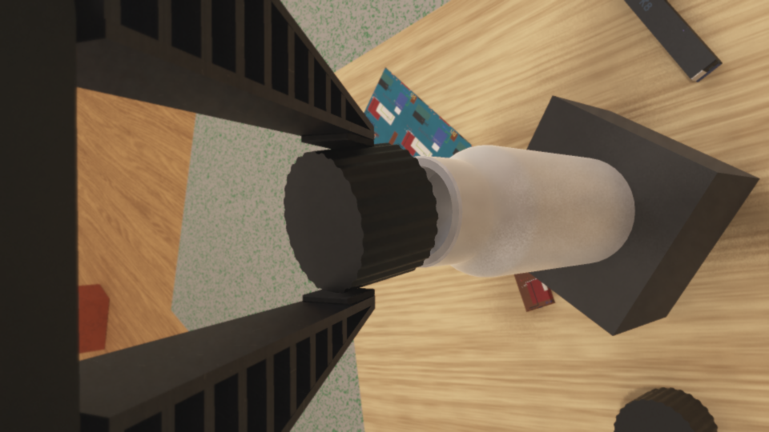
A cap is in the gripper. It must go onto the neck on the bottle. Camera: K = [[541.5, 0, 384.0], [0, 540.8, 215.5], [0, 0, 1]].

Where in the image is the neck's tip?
(417, 211)
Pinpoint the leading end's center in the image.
(391, 208)
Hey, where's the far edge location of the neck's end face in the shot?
(380, 211)
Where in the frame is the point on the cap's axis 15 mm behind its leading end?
(356, 216)
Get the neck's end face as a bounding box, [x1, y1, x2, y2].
[381, 158, 458, 265]
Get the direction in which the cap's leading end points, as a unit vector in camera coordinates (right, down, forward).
[0.77, -0.17, 0.61]
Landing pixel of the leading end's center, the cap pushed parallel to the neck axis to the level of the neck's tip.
(418, 208)
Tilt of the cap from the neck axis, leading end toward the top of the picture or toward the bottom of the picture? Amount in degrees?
9.4° up
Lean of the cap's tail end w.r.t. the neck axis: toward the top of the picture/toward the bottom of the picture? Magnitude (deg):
9.4° down
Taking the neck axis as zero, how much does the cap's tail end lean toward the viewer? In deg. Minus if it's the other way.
-4.3
